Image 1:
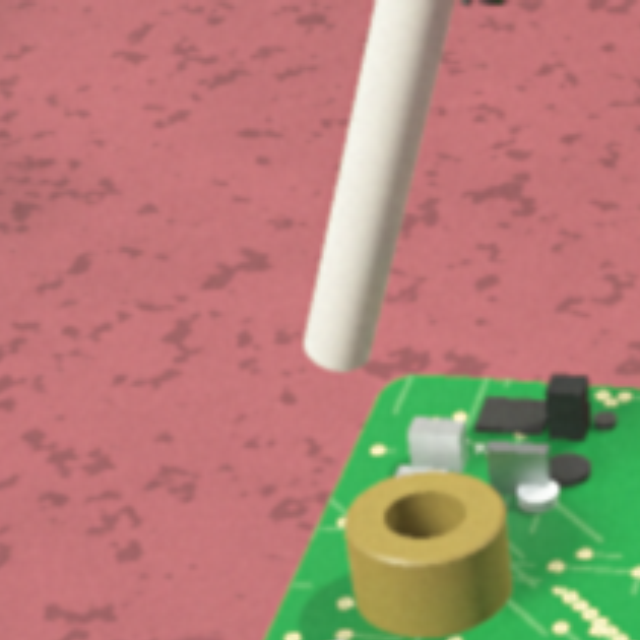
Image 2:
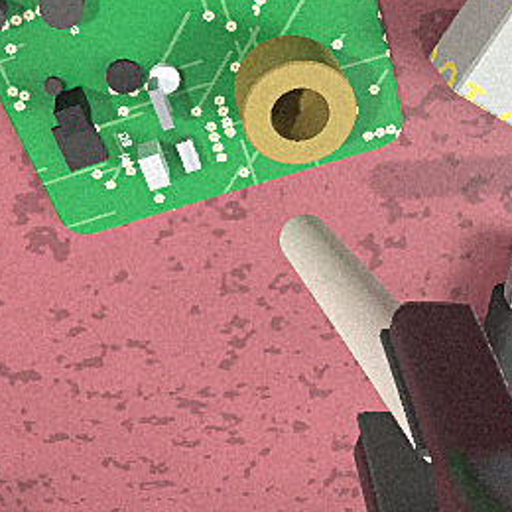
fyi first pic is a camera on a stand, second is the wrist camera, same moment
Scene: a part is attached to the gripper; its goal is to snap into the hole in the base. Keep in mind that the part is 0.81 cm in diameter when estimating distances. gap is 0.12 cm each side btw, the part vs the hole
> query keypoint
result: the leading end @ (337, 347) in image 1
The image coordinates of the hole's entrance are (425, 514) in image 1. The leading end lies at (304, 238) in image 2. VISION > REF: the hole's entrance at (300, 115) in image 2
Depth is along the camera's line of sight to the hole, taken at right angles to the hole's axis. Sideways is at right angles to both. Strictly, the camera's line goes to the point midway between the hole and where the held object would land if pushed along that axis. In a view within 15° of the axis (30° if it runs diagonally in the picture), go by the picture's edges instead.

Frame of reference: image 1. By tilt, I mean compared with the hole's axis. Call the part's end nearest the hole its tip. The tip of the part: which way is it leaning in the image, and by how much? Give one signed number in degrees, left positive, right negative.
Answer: 15°

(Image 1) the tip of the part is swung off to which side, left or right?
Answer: left

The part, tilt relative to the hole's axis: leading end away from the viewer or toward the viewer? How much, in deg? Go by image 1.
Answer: away, 14°

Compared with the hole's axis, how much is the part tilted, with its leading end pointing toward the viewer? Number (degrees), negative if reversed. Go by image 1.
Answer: -14

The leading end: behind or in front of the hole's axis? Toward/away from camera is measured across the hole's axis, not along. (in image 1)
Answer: behind

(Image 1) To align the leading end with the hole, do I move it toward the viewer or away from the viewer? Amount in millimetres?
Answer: toward, 9 mm

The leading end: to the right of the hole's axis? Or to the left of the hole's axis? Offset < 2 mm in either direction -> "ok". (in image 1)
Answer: left

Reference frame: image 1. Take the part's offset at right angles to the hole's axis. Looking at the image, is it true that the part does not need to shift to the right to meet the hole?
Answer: No
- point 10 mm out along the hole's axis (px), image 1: (417, 448)
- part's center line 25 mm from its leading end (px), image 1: (372, 192)
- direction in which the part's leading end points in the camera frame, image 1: [-0.28, 0.61, 0.74]
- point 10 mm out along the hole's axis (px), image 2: (311, 143)
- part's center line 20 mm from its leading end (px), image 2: (336, 277)
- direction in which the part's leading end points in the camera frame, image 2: [-0.01, -0.33, 0.94]
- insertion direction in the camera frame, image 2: [0.00, -0.64, 0.77]
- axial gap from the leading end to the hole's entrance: 20 mm
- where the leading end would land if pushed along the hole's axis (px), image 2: (284, 172)
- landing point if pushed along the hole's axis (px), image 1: (356, 484)

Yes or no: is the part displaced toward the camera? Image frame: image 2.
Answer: No
